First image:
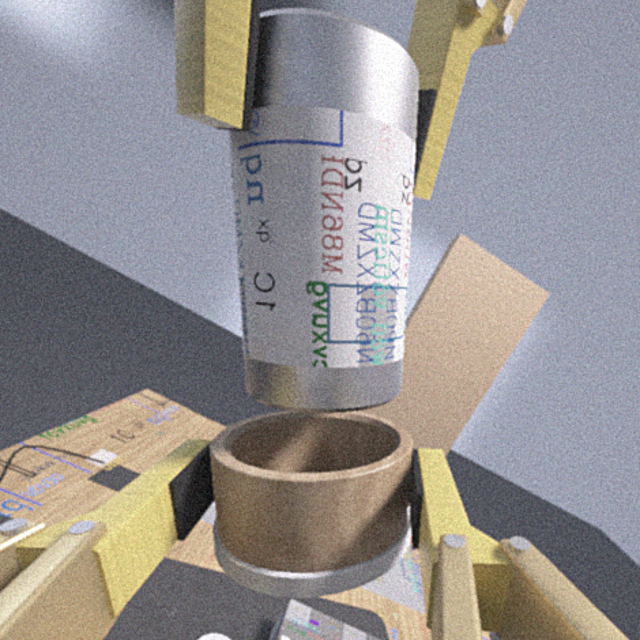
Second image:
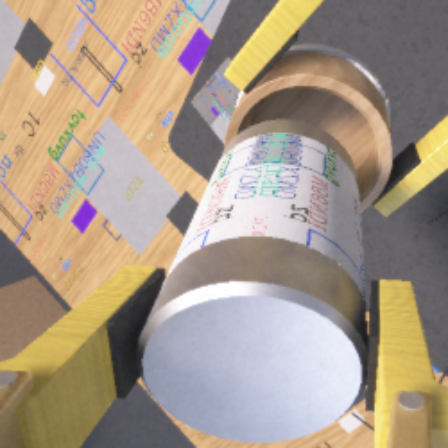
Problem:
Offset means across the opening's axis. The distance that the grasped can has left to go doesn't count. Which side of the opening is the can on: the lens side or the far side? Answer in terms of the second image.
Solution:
the far side
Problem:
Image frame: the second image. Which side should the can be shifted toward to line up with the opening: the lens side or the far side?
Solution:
the lens side
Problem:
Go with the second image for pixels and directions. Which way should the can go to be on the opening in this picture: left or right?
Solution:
right
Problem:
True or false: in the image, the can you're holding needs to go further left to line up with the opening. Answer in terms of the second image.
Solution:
False
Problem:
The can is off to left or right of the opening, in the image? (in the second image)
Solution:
Left
